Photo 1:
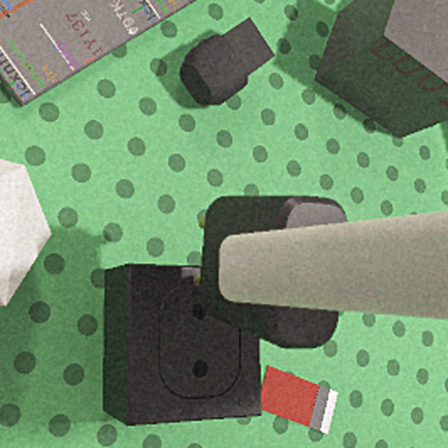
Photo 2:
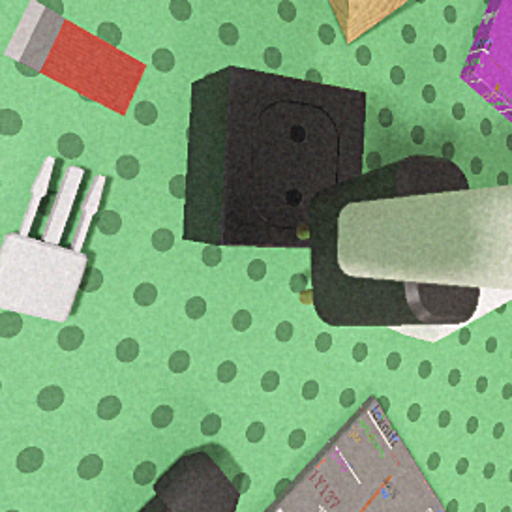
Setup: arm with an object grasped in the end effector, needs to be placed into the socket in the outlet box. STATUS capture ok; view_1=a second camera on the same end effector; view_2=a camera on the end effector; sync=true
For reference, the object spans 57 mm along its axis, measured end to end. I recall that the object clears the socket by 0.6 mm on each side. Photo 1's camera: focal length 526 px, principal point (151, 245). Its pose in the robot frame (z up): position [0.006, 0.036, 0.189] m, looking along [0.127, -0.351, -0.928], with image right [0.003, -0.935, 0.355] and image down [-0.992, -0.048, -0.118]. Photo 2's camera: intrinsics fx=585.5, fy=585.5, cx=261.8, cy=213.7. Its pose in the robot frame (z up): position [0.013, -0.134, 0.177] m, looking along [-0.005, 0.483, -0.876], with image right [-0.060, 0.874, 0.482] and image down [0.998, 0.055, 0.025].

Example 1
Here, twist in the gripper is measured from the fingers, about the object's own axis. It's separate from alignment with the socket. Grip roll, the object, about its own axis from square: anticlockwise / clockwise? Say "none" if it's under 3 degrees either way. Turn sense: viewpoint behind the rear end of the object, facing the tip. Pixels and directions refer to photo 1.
none
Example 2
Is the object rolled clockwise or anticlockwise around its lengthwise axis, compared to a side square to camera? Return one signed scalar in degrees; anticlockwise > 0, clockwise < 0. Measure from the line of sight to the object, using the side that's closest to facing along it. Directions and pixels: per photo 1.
8
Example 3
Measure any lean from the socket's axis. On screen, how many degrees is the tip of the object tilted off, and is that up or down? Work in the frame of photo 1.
12°, up
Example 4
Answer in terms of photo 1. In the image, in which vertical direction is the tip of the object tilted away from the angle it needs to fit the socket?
Up
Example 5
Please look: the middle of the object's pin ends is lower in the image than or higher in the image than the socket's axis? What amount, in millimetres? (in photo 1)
29.0 mm higher
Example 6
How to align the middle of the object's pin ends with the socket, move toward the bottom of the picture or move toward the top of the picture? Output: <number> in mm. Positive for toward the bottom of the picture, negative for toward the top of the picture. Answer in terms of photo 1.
29.0
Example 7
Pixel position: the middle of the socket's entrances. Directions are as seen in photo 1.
(200, 339)
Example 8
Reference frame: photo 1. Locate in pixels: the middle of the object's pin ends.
(201, 251)
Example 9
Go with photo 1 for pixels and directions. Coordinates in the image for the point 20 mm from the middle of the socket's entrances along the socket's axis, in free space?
(230, 343)
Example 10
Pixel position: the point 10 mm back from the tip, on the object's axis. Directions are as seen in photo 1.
(215, 254)
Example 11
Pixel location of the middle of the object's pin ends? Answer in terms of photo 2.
(302, 264)
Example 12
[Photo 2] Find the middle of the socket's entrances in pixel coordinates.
(296, 165)
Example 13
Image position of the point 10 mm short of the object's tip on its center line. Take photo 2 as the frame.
(321, 260)
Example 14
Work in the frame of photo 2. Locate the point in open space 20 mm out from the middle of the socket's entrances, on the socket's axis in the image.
(336, 162)
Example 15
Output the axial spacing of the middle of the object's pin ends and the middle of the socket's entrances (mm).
4.1
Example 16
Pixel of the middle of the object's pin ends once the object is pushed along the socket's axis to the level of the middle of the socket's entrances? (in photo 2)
(295, 263)
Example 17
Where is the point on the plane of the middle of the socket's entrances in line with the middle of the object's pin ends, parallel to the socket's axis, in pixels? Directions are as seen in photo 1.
(195, 252)
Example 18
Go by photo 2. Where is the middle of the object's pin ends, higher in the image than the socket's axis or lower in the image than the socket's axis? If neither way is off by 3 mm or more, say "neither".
Lower
